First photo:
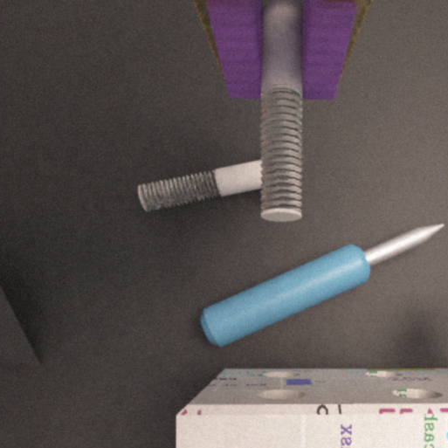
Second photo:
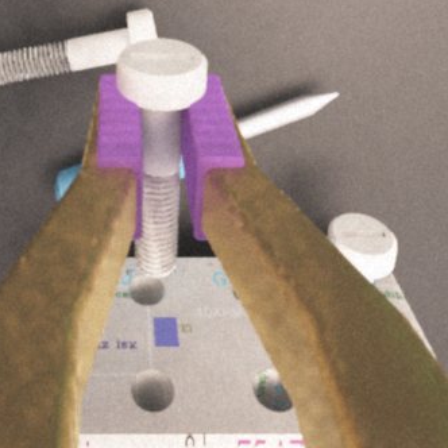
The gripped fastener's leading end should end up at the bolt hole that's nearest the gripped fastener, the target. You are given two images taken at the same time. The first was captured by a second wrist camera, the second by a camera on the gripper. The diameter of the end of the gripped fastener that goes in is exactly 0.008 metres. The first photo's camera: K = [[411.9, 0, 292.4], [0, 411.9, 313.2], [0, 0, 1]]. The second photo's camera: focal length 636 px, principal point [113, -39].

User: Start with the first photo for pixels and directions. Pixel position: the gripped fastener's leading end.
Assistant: [281, 217]
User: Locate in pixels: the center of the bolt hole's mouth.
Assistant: [281, 394]
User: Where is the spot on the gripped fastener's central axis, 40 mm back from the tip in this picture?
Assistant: [282, 5]
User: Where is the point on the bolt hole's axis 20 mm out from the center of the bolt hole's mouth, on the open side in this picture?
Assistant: [281, 286]
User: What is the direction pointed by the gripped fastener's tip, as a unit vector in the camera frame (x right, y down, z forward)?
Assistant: [0.00, 1.00, -0.01]
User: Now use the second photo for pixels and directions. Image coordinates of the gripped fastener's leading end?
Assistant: [155, 262]
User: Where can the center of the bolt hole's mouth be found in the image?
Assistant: [152, 390]
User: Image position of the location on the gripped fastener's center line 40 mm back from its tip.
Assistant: [161, 77]
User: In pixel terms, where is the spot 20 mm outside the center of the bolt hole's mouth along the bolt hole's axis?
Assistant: [154, 317]
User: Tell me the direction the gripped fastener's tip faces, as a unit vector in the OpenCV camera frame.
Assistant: [0.00, 0.94, 0.33]
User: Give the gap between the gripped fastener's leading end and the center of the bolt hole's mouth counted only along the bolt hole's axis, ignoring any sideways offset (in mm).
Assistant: 33 mm
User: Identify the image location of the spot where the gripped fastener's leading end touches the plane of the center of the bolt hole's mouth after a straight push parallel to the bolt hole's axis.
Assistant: [152, 385]
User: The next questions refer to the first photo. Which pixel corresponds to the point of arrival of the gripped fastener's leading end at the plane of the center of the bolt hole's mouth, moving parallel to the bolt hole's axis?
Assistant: [281, 393]
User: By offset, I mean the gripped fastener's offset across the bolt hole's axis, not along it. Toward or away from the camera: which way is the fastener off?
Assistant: Away from the camera
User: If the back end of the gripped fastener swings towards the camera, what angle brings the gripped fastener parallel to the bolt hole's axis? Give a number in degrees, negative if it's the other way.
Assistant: 0
